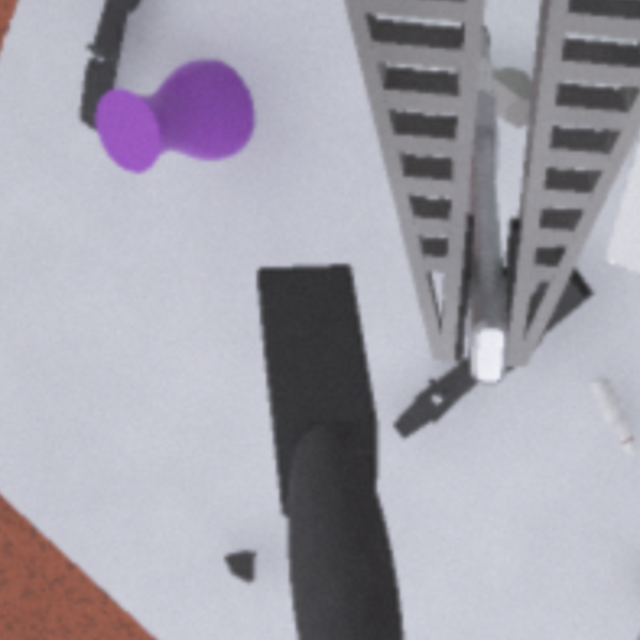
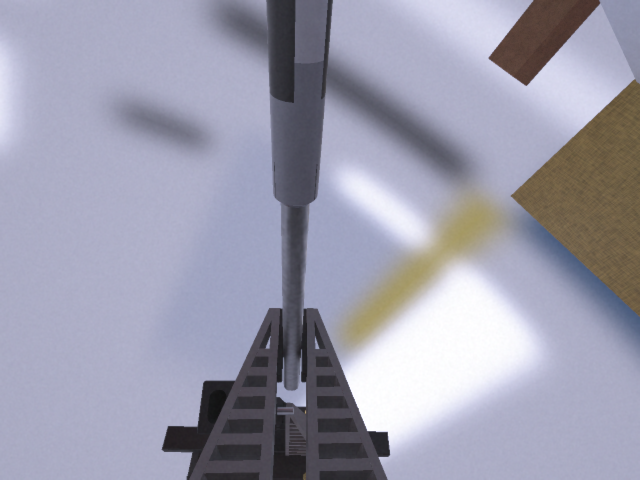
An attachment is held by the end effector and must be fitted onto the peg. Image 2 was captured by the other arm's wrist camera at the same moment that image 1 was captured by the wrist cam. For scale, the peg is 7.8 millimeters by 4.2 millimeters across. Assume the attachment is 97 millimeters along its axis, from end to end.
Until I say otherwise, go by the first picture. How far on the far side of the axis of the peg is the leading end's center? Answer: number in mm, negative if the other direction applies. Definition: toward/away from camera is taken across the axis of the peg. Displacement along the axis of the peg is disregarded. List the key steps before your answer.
The first picture: leading end at x=306, y=315, peg at x=490, y=355
The second picture: leading end at x=216, y=406, peg at x=291, y=377
Let g be the gap along the axis, d the offset away from the first picture's camera, and s the offset to the right in the first picture
s ≈ -20.2 mm
In the first picture it looks -5.3 mm out along the axis: 0.44 g + 0.89 d + 0.15 s = -5.3
In the second picture it looks 7.3 mm out along the axis: 0.39 g - 0.92 d - 0.01 s = 7.3
Solving: g = 5.6 mm, d = -5.3 mm
=> -5.3
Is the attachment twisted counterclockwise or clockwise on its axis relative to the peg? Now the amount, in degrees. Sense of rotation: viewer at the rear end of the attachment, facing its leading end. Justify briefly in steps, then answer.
Across its leading end, its midline runs from x=259, y=317 to x=352, y=313
Matched to the peg, that would run from x=259, y=317 to x=352, y=313
So it's rolled about 0°
=> 0°
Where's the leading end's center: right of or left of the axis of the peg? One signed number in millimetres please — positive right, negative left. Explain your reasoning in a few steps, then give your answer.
Leading end at x=306, y=315, peg at x=490, y=355
Gap along the axis ≈ 5.6 mm
Pushed straight on, it lands at x=310, y=293
Its miss has a component of 182.6 px left
Scale that way ≈ 9.04 px/mm
Offset = 182.6 / 9.04 = 20.2 mm
=> -20.2
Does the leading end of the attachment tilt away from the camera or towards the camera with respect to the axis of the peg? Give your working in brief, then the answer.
If it were straight, the attachment would be seen about 25° from end-on
It's seen about 42° from end-on
Its rear end leans 42 - 25 = 17° away from the camera, so its leading end points towards the camera
=> towards
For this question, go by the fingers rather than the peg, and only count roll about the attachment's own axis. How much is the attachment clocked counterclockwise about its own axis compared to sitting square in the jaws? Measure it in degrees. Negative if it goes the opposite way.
-1
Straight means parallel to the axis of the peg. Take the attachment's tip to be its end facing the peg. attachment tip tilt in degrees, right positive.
-10
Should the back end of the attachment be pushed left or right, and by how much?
Left, 10°
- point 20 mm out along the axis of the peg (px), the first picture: x=495, y=445
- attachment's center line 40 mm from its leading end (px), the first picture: x=349, y=628
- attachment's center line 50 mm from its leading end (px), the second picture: x=262, y=410
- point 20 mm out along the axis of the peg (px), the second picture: x=291, y=404
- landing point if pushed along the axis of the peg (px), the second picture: x=213, y=398
